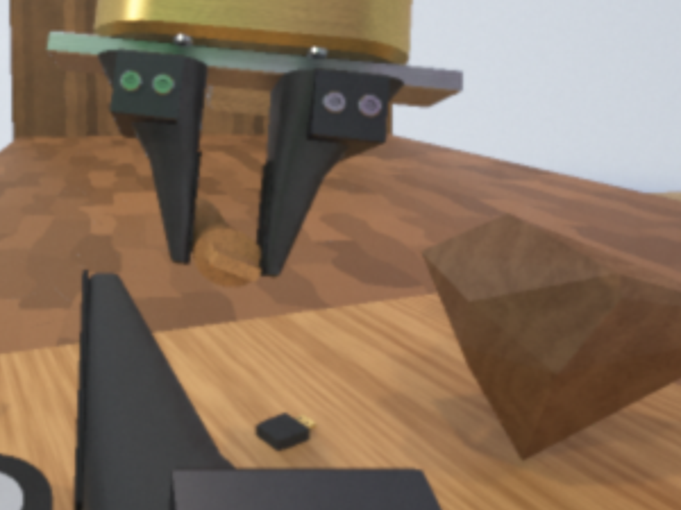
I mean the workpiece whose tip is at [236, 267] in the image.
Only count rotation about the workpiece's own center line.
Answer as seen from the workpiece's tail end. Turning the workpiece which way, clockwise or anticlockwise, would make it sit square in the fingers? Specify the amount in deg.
Clockwise, 15.8°
